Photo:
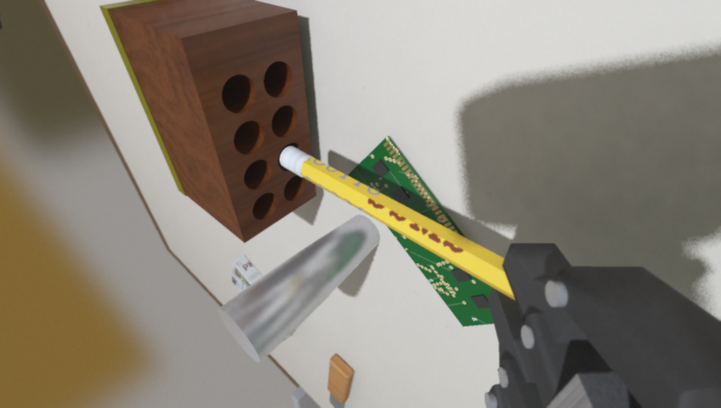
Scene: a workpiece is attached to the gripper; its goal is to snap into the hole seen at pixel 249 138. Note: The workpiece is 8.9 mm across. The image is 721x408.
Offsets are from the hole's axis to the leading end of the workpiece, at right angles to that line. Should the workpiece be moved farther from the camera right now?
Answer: No
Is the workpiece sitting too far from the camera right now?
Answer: Yes
